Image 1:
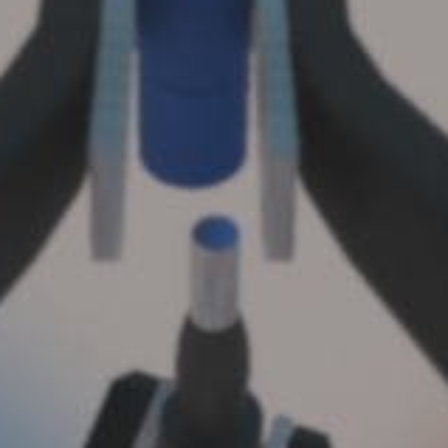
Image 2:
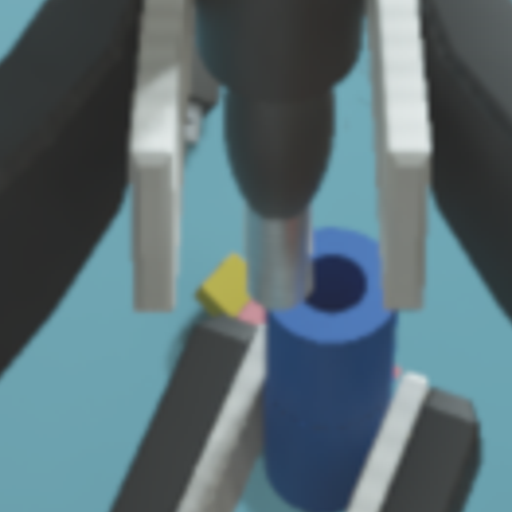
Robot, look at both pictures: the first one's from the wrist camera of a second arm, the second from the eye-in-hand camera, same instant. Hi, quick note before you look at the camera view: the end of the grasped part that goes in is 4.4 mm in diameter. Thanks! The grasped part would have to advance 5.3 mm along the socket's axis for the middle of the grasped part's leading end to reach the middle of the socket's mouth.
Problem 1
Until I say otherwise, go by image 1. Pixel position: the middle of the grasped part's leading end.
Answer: (215, 232)
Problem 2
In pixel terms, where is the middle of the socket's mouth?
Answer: (192, 149)
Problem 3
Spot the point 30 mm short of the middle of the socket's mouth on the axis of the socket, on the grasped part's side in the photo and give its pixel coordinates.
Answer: (190, 369)
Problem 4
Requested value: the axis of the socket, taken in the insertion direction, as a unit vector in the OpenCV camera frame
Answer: [0.04, -0.78, -0.62]
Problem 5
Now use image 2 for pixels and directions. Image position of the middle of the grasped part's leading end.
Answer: (278, 284)
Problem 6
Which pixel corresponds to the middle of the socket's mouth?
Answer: (331, 283)
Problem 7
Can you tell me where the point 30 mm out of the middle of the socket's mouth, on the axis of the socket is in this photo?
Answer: (341, 5)
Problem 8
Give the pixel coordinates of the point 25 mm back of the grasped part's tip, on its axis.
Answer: (279, 48)
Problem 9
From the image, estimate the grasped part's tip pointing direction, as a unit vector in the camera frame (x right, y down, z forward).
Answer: [-0.05, 0.69, 0.72]
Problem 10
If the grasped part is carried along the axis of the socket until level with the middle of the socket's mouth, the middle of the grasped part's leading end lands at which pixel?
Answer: (277, 328)
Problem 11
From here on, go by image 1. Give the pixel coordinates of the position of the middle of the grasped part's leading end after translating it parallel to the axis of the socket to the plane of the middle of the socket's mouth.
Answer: (216, 190)
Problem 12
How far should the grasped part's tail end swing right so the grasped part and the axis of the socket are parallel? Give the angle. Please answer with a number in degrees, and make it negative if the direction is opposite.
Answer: 0.0
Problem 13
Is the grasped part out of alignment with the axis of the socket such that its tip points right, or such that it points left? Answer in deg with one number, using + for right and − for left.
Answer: 0.0
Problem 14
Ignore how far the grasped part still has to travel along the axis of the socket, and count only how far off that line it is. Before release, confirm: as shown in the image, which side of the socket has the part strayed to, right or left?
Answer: Right
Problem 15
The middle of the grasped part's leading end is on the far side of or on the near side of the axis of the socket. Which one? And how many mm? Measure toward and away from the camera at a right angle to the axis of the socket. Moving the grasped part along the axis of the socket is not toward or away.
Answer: Near side, 4.8 mm
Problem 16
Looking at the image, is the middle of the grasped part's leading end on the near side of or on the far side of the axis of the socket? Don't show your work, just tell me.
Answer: Near side
